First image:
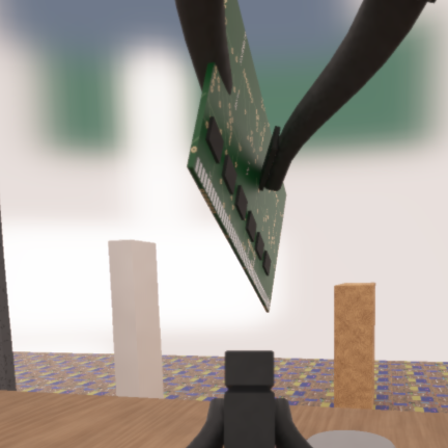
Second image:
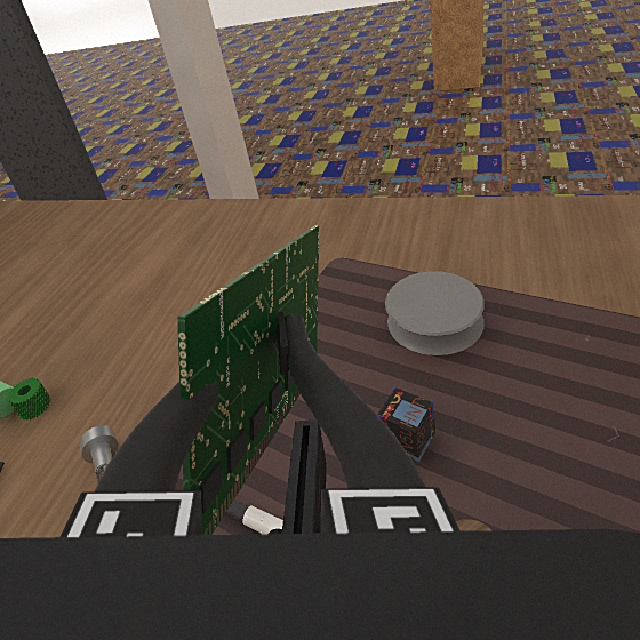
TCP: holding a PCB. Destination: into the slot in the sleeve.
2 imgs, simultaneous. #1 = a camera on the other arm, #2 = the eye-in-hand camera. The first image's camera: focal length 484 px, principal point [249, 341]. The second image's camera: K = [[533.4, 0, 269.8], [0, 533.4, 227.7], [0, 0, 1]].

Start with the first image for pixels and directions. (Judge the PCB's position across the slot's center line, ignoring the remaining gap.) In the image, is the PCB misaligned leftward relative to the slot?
Yes

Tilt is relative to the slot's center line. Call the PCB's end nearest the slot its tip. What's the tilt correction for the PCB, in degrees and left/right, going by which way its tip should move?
9° right

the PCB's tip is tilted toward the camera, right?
yes

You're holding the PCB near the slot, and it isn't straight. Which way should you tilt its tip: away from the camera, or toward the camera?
away

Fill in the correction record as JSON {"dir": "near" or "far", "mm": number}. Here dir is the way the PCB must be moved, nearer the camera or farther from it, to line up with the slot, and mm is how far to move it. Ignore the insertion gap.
{"dir": "far", "mm": 2.1}

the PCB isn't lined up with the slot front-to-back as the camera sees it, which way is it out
forward, toward the camera
